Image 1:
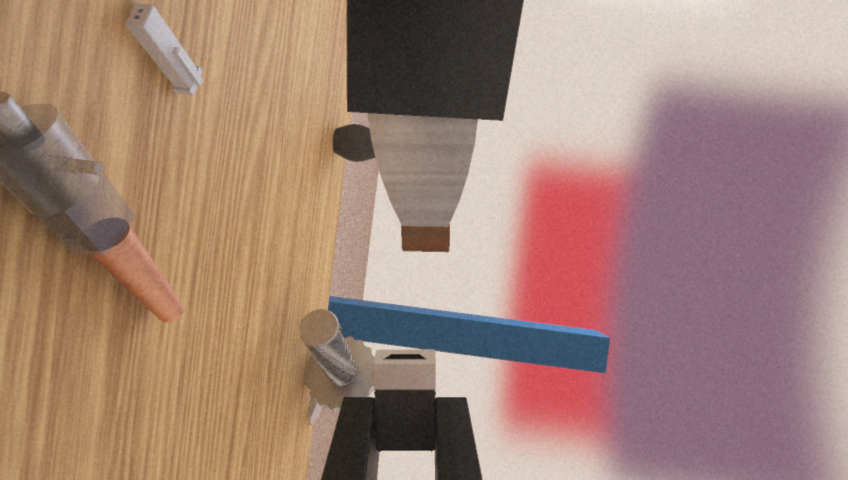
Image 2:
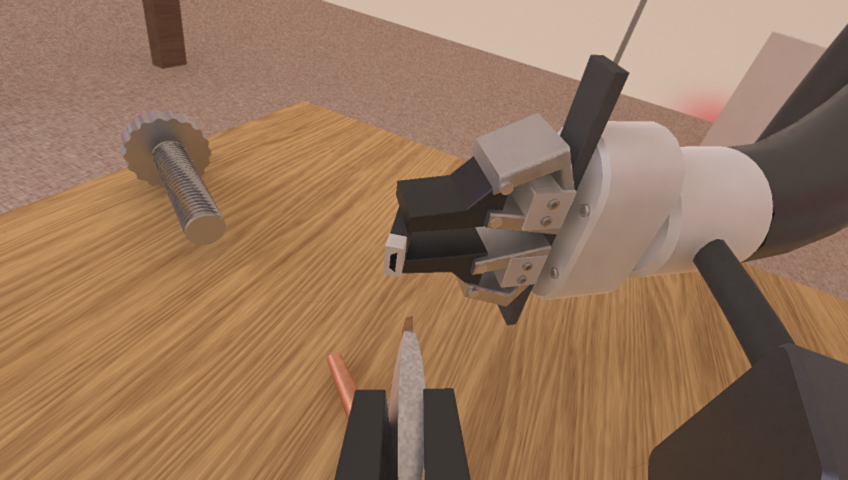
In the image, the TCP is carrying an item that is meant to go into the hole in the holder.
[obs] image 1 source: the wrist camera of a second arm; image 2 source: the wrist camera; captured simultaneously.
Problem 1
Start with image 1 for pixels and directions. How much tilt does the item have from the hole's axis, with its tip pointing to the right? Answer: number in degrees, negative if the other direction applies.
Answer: 1.1
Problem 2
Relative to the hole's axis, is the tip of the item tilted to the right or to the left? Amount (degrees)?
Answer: right, 1.1°
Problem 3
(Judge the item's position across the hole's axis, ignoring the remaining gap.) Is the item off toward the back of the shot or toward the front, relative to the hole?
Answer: Toward the front
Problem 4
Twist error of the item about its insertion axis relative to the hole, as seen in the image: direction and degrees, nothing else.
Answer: clockwise 4.7°
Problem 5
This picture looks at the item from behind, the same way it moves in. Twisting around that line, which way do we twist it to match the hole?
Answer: Counterclockwise.
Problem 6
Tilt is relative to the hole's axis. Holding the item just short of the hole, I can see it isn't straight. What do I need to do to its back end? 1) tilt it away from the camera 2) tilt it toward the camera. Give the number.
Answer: 1
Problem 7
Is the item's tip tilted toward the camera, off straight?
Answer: No.
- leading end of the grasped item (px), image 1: (426,249)
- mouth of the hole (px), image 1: (405,356)
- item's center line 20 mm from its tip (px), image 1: (424,144)
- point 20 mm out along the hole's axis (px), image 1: (404,274)
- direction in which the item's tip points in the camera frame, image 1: [0.02, 0.91, 0.41]
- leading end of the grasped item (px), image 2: (407,324)
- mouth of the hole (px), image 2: (393,262)
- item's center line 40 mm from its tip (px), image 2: (404,473)
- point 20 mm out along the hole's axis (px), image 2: (379,305)
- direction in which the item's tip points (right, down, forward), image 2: [-0.02, -0.68, 0.73]
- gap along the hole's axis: 28.4 mm
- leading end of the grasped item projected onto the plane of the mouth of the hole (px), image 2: (422,258)
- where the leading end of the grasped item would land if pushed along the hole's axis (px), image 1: (425,381)
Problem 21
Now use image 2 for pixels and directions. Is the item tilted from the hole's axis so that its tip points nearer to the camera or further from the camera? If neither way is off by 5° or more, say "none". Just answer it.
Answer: none
